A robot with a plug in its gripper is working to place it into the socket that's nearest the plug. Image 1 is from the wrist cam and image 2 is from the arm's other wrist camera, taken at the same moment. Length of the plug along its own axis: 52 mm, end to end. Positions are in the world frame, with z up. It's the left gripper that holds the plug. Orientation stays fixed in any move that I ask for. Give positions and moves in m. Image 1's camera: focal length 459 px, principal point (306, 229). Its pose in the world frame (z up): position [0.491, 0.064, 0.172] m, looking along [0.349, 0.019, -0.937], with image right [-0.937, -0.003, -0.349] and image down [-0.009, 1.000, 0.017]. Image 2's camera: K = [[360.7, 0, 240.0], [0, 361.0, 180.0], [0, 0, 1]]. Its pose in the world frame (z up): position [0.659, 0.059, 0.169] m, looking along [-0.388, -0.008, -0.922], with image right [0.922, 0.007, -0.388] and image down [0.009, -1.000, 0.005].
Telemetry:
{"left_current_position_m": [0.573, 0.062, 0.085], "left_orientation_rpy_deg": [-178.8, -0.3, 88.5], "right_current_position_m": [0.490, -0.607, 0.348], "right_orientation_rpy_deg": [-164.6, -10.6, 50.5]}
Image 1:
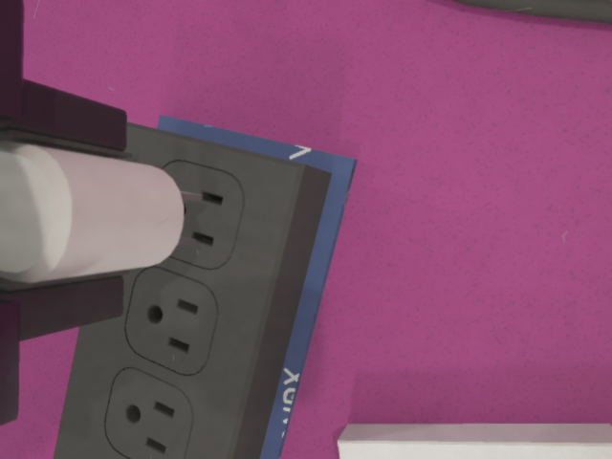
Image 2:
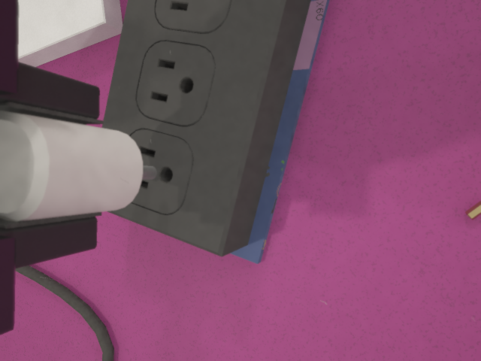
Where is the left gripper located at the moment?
[0.573, 0.062, 0.085]
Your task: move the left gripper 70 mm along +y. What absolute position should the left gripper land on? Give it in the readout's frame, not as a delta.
[0.573, 0.132, 0.085]
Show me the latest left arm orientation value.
[-178.8, -0.3, 88.5]
